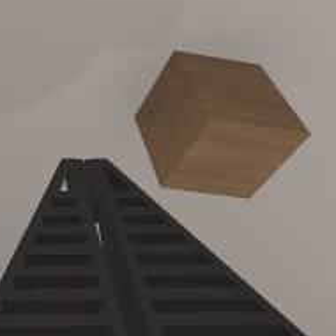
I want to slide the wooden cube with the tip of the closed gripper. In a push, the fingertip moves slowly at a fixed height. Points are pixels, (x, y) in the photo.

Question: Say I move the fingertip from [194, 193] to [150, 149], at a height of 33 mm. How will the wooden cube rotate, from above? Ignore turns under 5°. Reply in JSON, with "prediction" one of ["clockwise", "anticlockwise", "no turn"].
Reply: {"prediction": "clockwise"}
